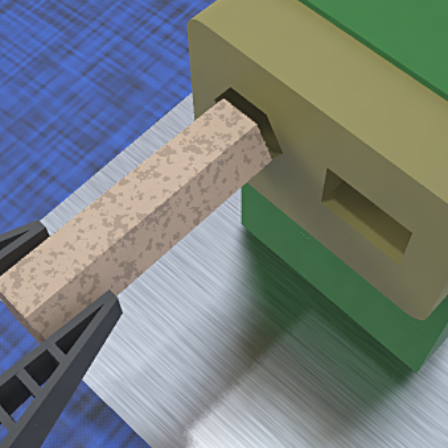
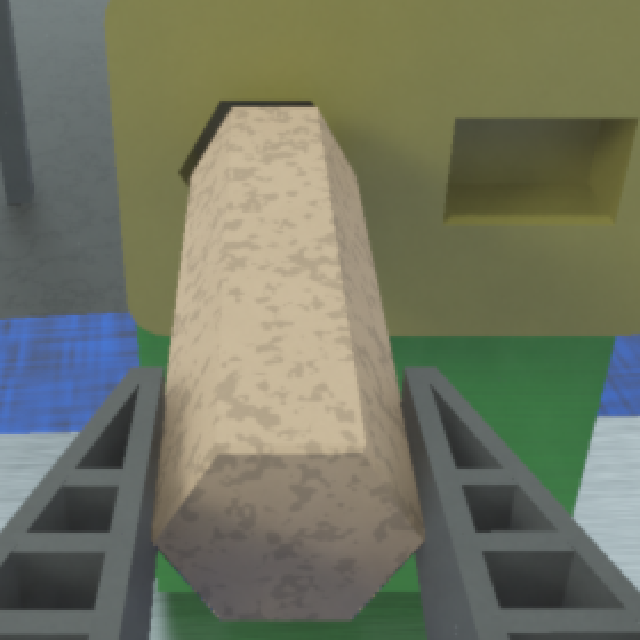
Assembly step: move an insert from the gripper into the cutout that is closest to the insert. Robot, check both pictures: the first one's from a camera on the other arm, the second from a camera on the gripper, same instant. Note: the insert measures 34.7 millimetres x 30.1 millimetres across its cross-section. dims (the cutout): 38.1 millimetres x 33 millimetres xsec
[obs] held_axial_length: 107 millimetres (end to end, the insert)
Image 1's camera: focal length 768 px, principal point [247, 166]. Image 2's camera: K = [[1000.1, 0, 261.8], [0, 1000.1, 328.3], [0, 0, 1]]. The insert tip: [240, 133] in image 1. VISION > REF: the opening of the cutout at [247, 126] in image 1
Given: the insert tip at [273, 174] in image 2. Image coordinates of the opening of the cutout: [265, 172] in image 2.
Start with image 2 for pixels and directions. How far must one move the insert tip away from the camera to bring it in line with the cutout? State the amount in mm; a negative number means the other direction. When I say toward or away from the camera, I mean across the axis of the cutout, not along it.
2.2
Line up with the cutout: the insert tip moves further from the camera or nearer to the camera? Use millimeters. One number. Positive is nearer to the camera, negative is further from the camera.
-2.2
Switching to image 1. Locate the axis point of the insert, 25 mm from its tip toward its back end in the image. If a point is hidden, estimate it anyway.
[194, 171]
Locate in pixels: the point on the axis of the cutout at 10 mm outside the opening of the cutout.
[230, 140]
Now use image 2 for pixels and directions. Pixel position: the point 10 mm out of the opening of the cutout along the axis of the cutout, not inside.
[265, 193]
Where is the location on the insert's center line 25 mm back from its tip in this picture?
[275, 229]
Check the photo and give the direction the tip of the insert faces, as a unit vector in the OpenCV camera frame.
[-0.01, -0.55, 0.83]
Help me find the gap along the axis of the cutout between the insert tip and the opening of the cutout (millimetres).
5.7
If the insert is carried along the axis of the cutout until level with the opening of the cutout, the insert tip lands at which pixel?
[273, 163]
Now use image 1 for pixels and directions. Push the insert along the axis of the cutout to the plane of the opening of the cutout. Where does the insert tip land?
[250, 125]
